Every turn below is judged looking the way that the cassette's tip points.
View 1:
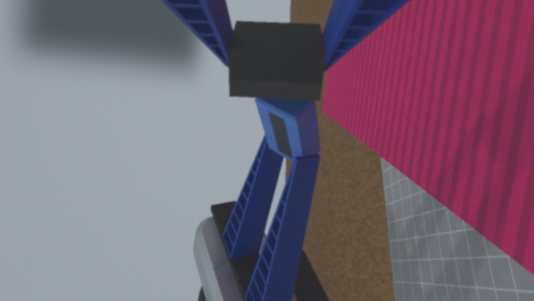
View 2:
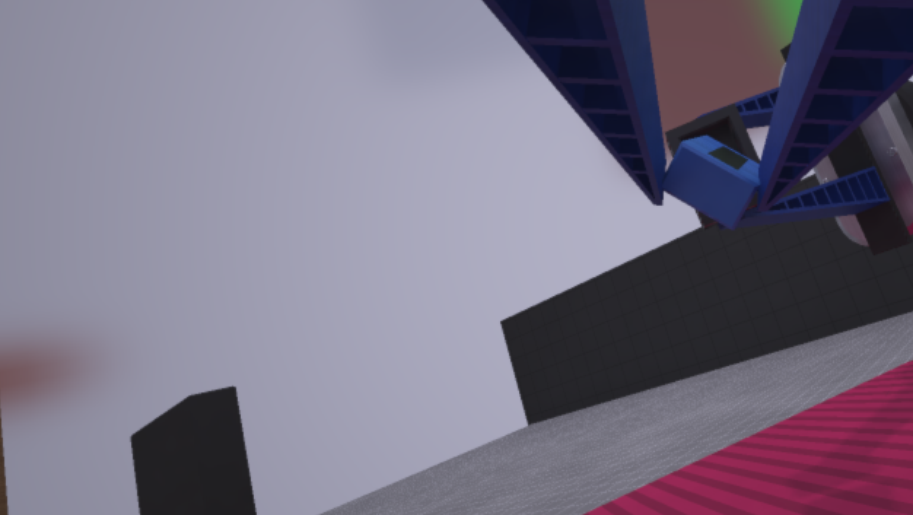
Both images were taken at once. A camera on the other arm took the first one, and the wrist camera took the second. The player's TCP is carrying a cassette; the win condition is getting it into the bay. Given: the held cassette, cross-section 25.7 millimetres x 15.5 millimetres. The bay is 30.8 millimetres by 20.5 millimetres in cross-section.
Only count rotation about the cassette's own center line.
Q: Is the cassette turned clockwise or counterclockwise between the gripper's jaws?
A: Clockwise
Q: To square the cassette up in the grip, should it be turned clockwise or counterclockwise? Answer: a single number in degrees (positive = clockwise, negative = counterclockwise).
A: -25
